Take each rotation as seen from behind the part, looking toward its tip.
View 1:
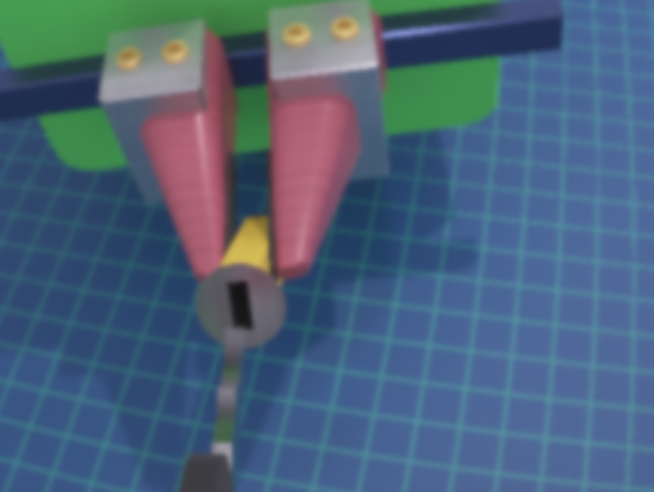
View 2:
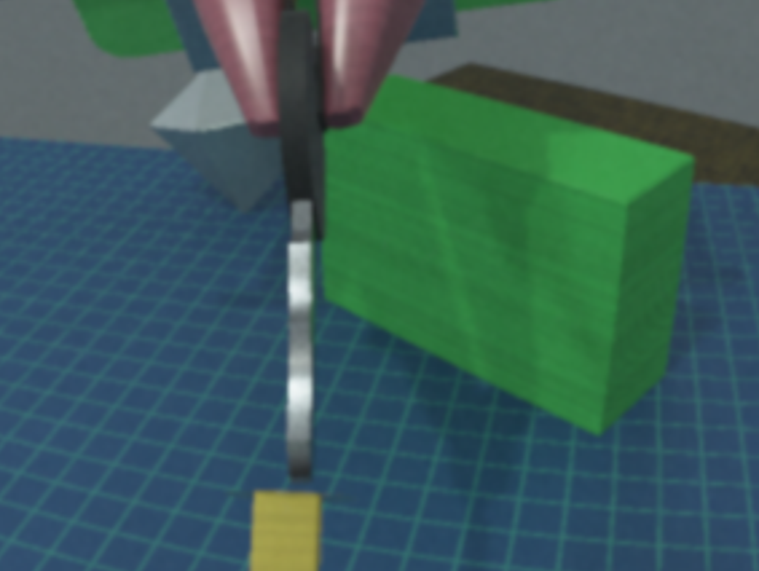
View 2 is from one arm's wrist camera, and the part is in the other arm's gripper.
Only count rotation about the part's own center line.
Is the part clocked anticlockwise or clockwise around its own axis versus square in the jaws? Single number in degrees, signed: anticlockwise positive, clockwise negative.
5
